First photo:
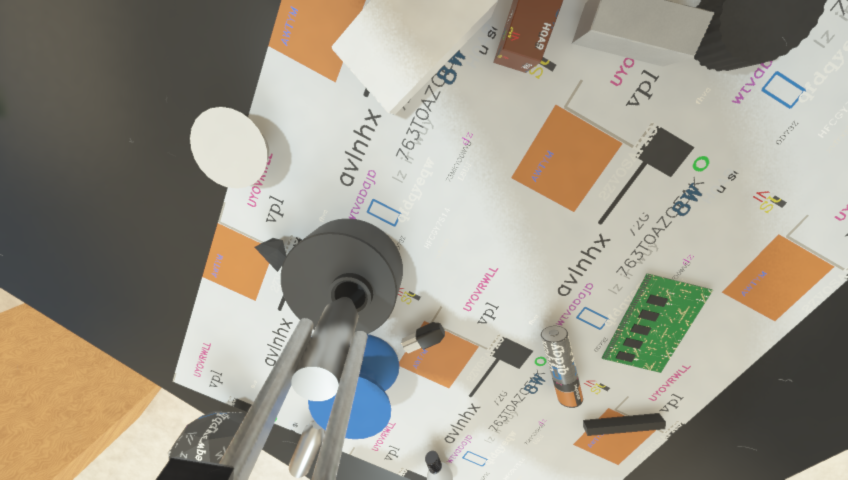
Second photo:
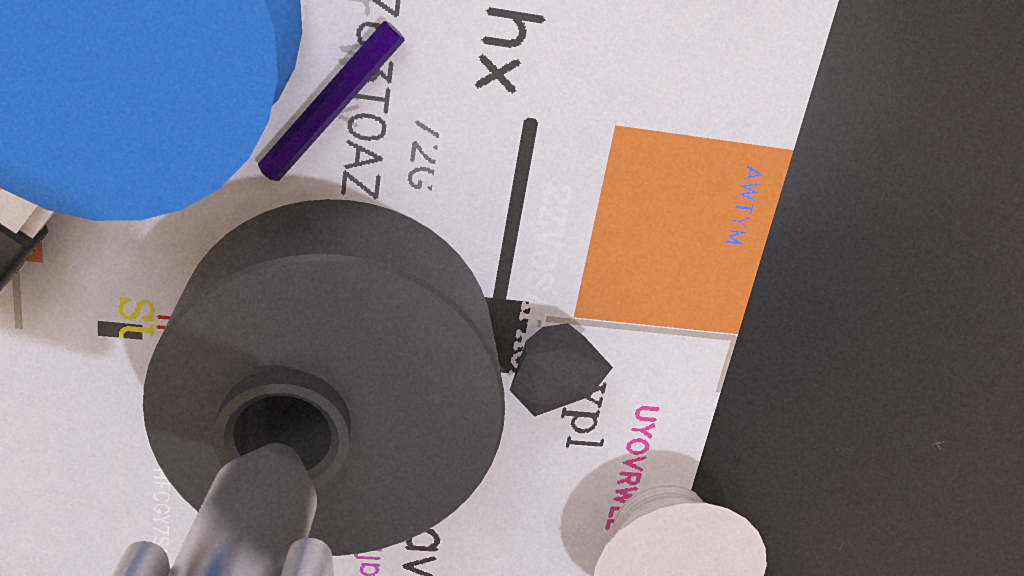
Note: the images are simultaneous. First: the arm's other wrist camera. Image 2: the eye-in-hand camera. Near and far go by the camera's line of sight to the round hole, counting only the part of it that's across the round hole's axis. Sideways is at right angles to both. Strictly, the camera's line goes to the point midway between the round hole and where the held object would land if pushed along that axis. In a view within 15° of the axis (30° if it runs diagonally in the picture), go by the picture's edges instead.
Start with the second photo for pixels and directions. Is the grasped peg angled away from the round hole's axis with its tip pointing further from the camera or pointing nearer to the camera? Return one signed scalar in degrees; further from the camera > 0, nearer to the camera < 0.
1
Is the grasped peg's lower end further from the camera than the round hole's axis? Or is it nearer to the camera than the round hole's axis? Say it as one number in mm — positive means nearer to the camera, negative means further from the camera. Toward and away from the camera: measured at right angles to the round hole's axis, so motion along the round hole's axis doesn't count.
0
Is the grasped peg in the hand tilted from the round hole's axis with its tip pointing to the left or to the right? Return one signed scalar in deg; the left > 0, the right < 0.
-6
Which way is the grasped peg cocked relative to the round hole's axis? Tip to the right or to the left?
Right
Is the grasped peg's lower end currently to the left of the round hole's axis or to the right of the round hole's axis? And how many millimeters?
0 mm
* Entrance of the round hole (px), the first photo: (349, 297)
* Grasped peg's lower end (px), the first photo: (345, 303)
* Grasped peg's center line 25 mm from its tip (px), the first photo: (336, 328)
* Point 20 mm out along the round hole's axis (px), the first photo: (340, 313)
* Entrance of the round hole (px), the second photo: (281, 441)
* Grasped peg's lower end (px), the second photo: (278, 462)
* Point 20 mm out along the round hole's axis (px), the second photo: (270, 495)
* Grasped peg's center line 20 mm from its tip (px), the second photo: (256, 519)
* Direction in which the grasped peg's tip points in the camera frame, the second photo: [-0.02, -0.39, 0.92]
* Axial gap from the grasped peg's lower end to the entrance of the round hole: 8 mm
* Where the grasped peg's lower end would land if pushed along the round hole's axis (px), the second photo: (282, 441)
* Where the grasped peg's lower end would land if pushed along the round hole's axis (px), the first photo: (349, 297)
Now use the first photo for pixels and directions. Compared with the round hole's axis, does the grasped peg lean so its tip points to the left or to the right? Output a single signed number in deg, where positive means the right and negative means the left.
-6
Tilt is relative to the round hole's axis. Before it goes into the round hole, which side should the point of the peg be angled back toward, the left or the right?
It should be angled back toward the right.
